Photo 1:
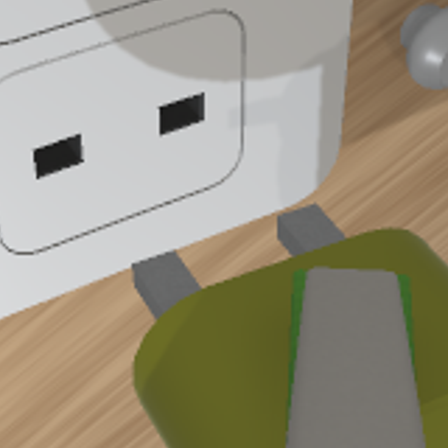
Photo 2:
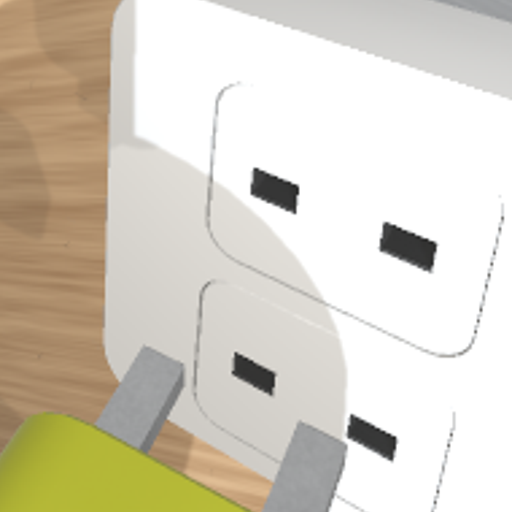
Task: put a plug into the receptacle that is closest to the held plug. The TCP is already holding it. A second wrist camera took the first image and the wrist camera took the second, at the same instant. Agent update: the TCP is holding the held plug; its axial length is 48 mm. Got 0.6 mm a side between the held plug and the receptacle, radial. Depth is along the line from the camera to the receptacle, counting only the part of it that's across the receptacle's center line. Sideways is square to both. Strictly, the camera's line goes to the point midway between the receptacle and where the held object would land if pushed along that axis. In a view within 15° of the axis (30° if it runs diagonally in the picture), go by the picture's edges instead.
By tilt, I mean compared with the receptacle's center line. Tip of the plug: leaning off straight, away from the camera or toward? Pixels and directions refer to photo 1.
Away
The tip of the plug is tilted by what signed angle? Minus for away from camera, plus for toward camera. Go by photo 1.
-5°
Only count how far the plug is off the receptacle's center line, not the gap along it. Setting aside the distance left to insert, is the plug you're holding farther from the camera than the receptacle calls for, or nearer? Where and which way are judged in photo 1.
Nearer
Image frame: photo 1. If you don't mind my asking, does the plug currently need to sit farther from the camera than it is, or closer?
farther
